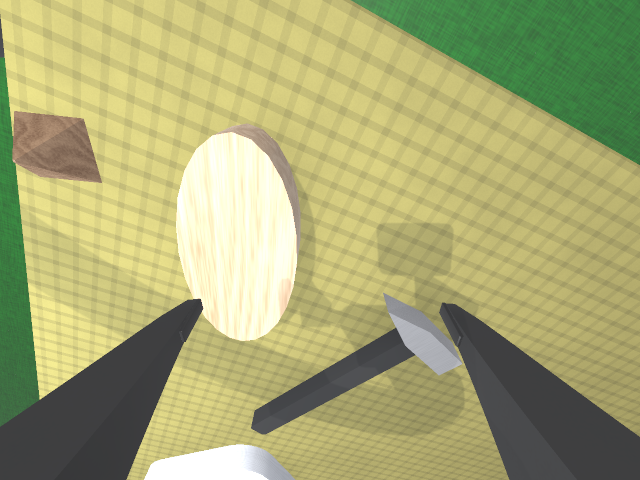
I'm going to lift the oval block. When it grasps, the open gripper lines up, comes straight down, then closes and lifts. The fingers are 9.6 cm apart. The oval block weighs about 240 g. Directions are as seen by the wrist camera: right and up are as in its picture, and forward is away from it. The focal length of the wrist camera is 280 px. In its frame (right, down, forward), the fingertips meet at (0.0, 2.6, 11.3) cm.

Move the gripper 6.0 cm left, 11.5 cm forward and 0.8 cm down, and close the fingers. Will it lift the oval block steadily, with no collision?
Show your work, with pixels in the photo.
Open fingertips: (187, 280) and (305, 282)
Their height above the table: 1.9 cm
Way in: clear.
The fingers overlap it by 1.8 cm from their tips.
Width at the pads: 7.4 cm
Once gripped, the pads press on it about 10° from head-on.
Weight: about 240 g
Center of mass: (244, 244), 3.5 cm horizontally from the middle of where it's gripped
The pads can hold that.
Answer: Yes
